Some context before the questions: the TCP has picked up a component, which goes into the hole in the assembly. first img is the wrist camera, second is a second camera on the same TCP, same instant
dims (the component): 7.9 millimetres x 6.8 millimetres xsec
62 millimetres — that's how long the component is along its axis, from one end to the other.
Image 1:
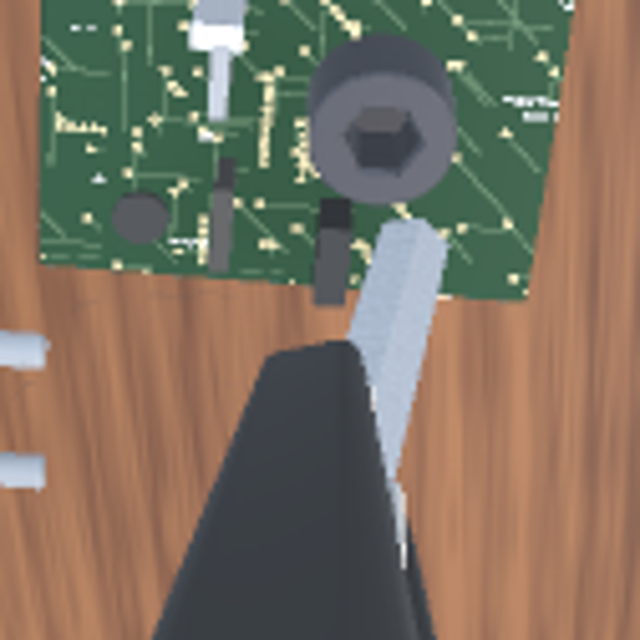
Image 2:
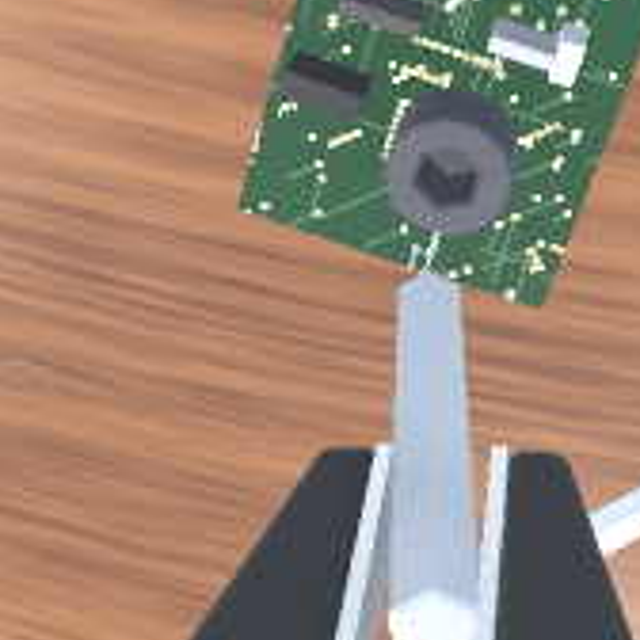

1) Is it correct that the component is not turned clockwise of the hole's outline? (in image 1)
Yes
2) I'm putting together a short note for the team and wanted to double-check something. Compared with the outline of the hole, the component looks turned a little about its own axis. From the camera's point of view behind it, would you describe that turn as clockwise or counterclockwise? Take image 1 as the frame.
Counterclockwise
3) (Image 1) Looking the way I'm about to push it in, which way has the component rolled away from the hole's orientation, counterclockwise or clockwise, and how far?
Counterclockwise, 19°.
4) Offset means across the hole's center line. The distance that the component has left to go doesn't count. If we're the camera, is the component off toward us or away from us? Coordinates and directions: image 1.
toward us
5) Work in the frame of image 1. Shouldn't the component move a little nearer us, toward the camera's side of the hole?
No
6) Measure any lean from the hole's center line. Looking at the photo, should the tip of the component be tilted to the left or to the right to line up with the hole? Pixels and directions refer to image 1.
To the left.
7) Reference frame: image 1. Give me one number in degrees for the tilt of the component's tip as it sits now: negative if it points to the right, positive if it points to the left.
-8°
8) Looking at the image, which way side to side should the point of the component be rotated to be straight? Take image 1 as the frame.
Left
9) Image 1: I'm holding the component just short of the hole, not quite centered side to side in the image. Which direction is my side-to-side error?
Rightward.
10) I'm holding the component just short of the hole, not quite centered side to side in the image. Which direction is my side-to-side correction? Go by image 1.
Leftward.
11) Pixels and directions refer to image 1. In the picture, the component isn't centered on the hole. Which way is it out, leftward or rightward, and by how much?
Rightward, 3 mm
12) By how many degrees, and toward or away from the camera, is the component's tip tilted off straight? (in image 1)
6 degrees, away from the camera.
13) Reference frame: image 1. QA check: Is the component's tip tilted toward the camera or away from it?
The tip is tilted 6° away from the camera.
